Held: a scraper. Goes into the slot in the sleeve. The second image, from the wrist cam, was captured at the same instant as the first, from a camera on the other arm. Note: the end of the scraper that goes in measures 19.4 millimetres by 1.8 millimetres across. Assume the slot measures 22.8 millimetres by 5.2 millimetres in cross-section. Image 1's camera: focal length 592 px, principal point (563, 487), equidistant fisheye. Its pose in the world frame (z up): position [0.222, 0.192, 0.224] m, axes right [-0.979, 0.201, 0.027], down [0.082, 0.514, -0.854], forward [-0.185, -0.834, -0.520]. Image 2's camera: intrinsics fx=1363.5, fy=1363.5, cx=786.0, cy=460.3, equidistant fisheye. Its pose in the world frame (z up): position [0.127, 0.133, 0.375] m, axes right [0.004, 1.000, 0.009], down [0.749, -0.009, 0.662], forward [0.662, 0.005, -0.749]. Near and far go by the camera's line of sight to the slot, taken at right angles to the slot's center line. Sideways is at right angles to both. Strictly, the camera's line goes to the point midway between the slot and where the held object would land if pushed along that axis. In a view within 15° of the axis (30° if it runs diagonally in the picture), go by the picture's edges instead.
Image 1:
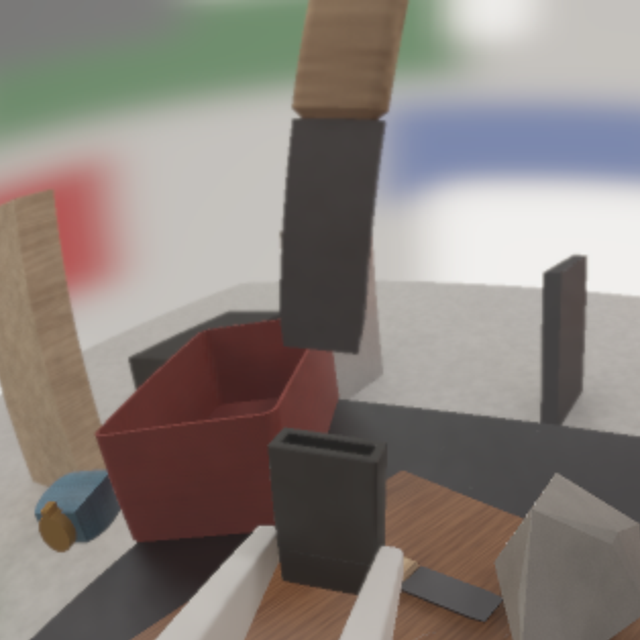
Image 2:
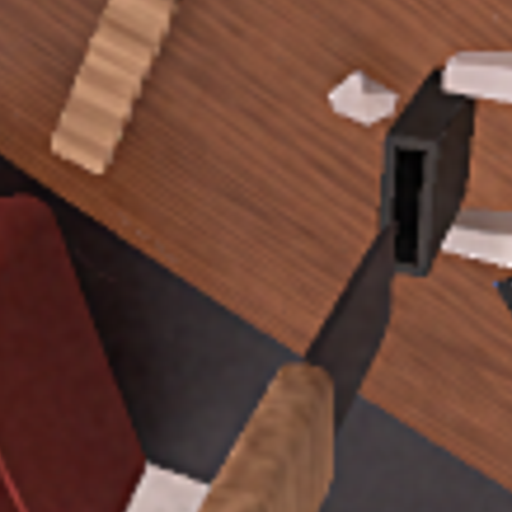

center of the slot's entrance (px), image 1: (327, 443)
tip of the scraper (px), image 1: (320, 349)
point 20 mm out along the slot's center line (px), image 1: (327, 364)
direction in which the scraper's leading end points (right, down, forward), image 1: [-0.18, 0.85, 0.49]
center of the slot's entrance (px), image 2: (405, 207)
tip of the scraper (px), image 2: (391, 268)
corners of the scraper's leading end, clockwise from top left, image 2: (391, 220), (396, 221), (391, 314), (386, 314)
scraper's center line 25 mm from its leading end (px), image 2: (353, 337)
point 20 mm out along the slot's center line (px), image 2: (380, 252)
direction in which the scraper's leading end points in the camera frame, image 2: [-0.02, -0.54, 0.84]
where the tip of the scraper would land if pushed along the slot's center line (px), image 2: (421, 213)
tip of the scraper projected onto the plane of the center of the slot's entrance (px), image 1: (320, 448)
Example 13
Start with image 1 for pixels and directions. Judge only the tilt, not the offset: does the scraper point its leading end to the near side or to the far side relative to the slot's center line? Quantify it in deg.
1 deg to the near side
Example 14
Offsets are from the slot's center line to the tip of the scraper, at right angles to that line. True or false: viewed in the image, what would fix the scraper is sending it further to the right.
True
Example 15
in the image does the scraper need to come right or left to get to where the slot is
right
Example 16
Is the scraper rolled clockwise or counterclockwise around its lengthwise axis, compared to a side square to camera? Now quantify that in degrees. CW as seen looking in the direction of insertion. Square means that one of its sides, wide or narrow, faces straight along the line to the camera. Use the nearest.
20 deg clockwise
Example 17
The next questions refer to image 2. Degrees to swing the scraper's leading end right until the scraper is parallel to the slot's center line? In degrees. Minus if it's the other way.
-1
